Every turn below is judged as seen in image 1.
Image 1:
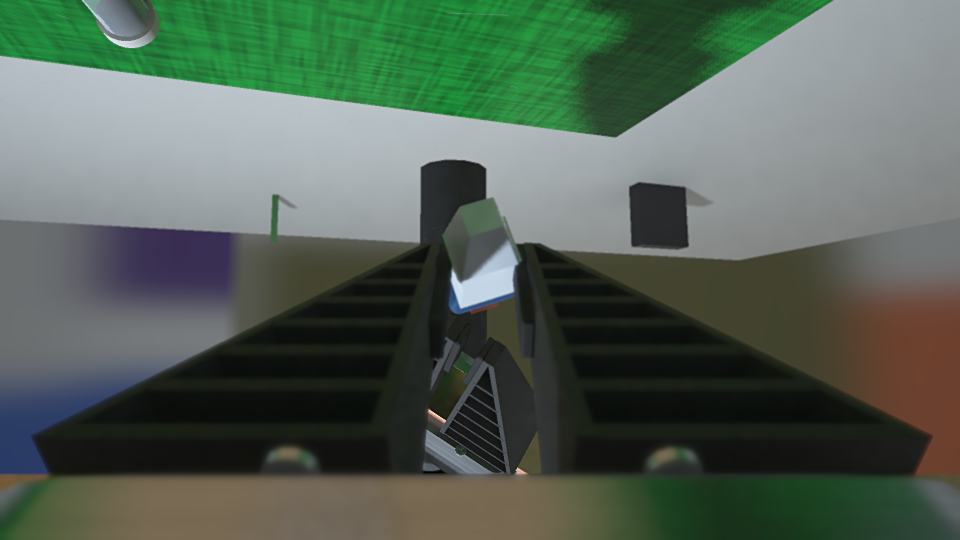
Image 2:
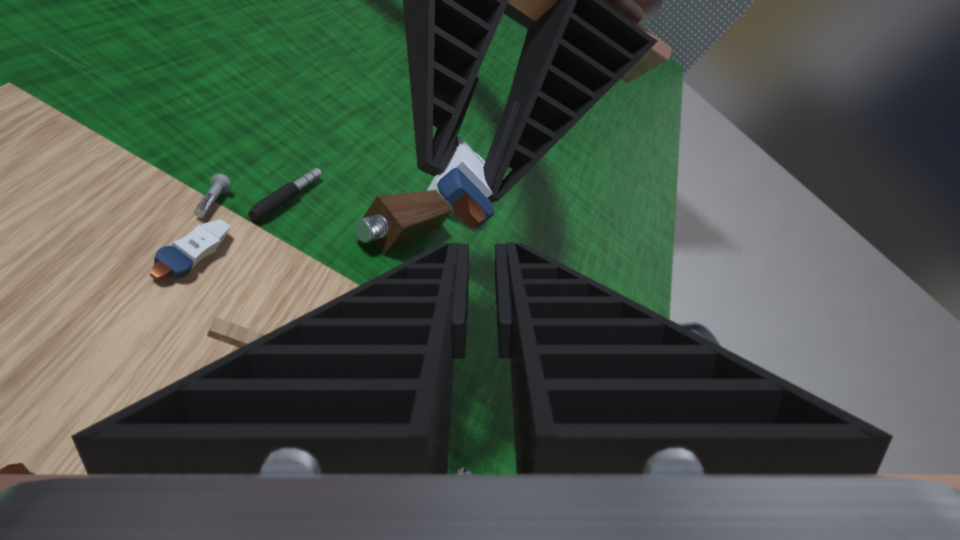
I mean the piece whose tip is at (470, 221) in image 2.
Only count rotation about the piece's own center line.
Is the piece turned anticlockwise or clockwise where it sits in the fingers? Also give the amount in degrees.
anticlockwise, 18 deg

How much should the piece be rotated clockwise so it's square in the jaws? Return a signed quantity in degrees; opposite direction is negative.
18

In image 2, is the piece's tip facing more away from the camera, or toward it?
toward
